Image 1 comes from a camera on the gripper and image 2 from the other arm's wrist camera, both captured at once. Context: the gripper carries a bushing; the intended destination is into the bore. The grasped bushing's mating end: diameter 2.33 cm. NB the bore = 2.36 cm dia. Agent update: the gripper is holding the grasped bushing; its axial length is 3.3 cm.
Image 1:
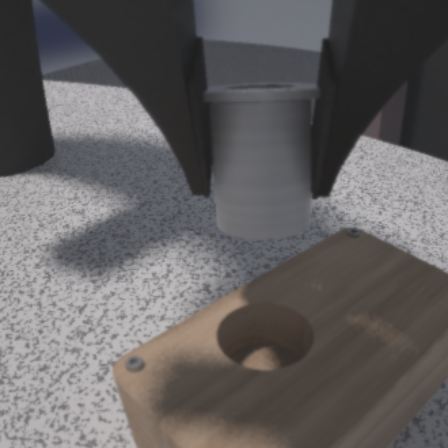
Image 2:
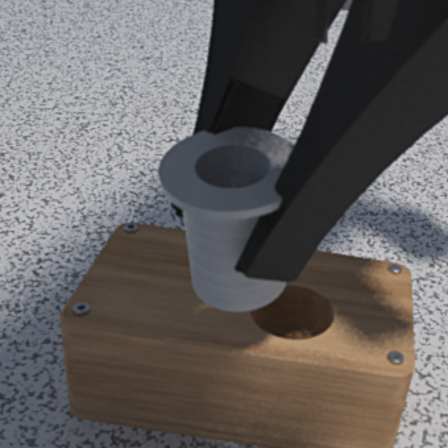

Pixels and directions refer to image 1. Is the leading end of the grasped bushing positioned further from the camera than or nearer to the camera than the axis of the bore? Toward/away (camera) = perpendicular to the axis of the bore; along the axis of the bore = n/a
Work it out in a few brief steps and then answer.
Image 1: lower end at [264, 221], bore at [265, 333]
Image 2: lower end at [239, 276], bore at [292, 311]
Let g be the gap along the axis, d the offset away from image 1's camera, and s the offset to the right in image 1
s ≈ -0.9 mm
In image 1 it looks 27.7 mm out along the axis: 0.73 g + 0.68 d = 27.7
In image 2 it looks 6.7 mm out along the axis: 0.77 g - 0.42 d + 0.48 s = 6.7
Solving: g = 19.9 mm, d = 19.4 mm
Answer: Further
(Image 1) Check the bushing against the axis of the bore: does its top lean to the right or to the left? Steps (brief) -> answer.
Lower end at [264, 221]
30 mm back along its center line: [259, 101]
If it were straight, that would be at [266, 104]
The difference has a component of 6.5 px to the left
At about 4.5 px/mm, that's 6.5 / 4.5 = 1.4 mm
Its top leans asin(1.4 / 30) = 3° that way, so its lower end points to the right
Answer: Left
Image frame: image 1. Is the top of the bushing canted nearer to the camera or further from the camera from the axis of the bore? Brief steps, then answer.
If it were straight, the bushing would be seen about 61° from end-on
It's seen about 70° from end-on
Its top leans 70 - 61 = 9° further from the camera, so its lower end points nearer to the camera
Answer: Further
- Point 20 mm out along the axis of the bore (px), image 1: [267, 265]
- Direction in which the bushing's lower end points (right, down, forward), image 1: [0.04, 0.85, 0.53]
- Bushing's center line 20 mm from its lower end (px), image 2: [235, 214]
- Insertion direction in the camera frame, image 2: [-0.13, 0.84, 0.53]
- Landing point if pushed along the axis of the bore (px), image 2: [235, 337]
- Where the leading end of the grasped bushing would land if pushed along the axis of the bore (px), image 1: [262, 285]
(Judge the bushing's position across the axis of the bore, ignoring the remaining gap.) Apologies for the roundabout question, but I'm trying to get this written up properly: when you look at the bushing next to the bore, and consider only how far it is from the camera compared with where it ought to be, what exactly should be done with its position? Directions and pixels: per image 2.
Move it farther from the camera
